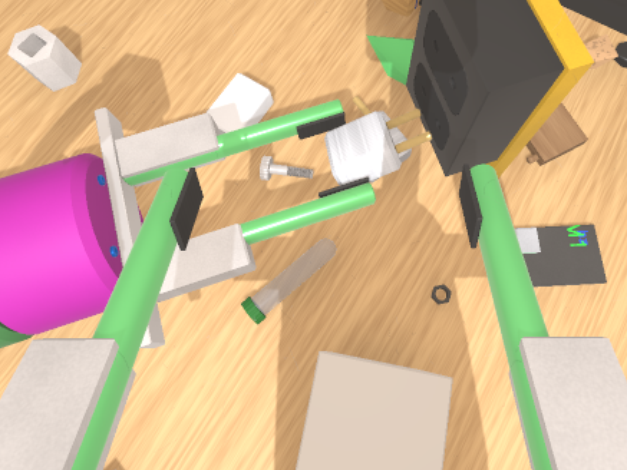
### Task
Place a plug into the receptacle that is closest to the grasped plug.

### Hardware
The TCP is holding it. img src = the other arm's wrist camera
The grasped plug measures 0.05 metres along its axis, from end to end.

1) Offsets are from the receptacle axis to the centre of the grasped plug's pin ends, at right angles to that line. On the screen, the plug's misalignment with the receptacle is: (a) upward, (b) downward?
(b) downward

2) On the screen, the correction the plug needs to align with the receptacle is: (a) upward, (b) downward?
(a) upward

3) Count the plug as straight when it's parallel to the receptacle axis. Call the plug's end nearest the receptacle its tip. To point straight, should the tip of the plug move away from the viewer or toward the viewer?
away

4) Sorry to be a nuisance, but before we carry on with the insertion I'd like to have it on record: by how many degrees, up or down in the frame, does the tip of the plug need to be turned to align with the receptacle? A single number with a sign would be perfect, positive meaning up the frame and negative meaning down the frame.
-6°

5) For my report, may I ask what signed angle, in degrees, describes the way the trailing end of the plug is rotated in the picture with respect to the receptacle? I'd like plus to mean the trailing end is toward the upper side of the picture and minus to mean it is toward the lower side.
-6°
